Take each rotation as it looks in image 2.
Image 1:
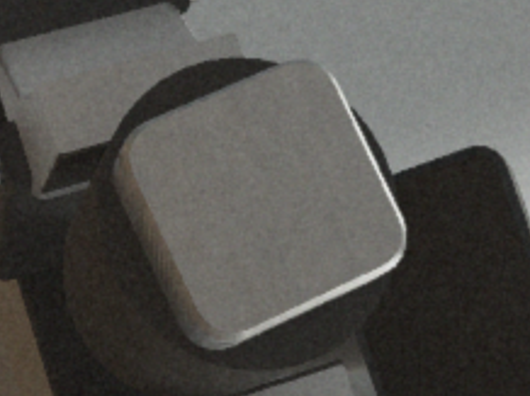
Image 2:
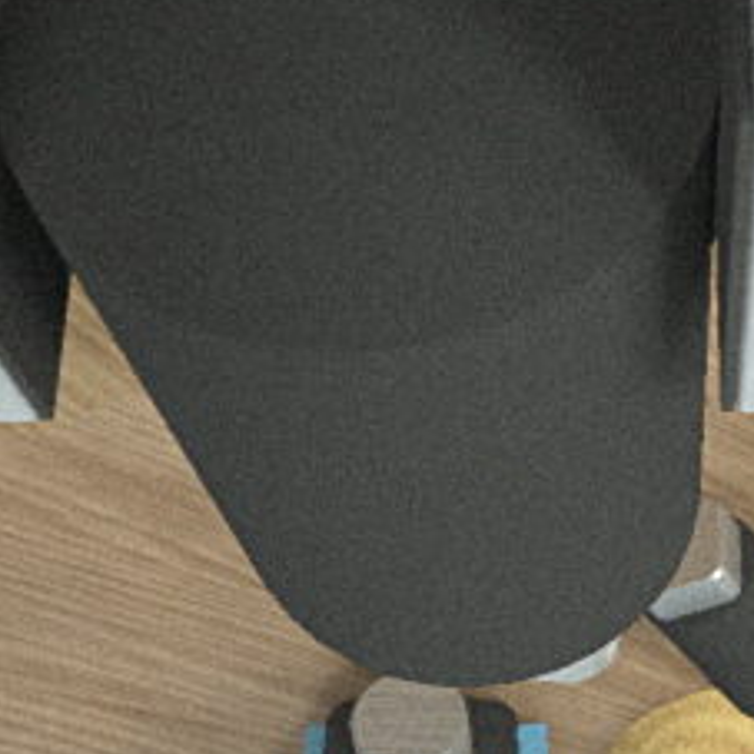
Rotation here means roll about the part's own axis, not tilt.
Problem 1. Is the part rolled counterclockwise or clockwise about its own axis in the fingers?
clockwise

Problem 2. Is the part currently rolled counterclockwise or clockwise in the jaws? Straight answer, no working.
clockwise
